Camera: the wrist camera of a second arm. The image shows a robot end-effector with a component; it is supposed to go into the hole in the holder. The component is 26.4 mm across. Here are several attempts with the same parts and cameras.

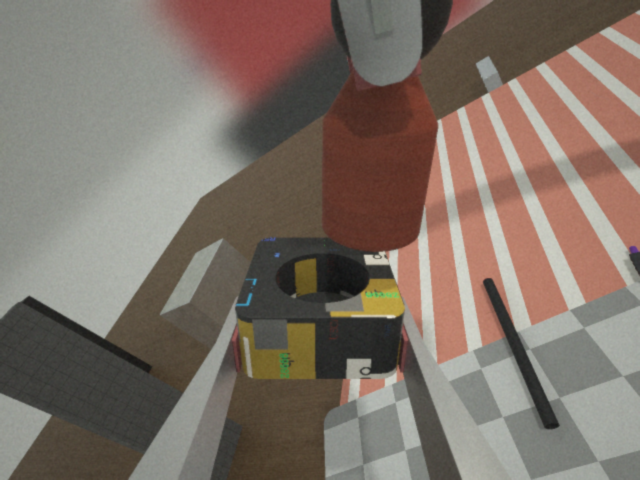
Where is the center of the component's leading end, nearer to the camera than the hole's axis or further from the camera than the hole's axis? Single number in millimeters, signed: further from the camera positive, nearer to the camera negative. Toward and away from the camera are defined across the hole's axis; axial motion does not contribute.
-4

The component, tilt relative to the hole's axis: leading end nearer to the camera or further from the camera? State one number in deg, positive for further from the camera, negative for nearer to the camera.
6
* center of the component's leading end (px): (370, 226)
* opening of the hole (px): (322, 275)

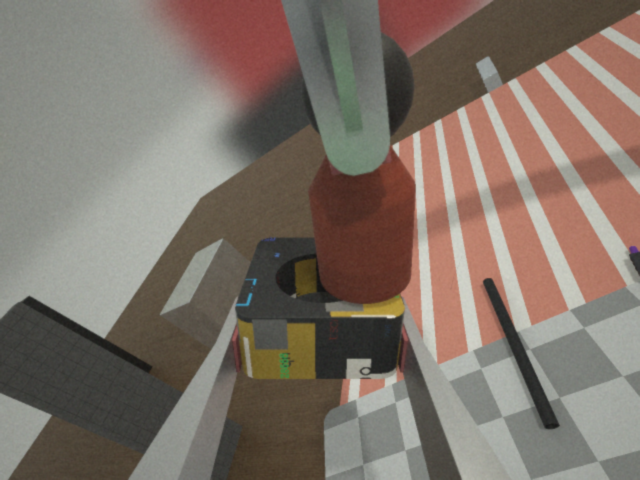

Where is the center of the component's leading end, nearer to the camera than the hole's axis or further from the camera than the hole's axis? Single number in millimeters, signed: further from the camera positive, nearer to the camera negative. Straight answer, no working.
-4

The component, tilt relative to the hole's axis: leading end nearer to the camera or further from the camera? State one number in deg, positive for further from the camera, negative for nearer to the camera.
9
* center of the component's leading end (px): (364, 272)
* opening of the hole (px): (322, 275)

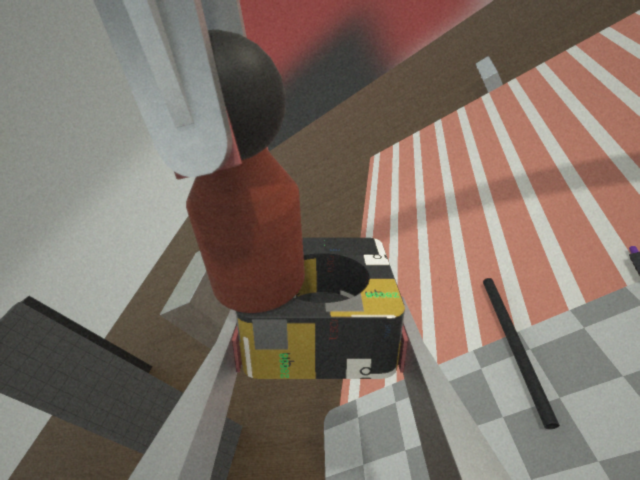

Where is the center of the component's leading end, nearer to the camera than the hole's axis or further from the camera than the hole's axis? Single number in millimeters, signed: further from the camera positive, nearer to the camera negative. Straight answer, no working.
-5

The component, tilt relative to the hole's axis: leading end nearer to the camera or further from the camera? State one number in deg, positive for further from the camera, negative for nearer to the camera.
14
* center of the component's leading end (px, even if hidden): (259, 277)
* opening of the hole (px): (322, 275)
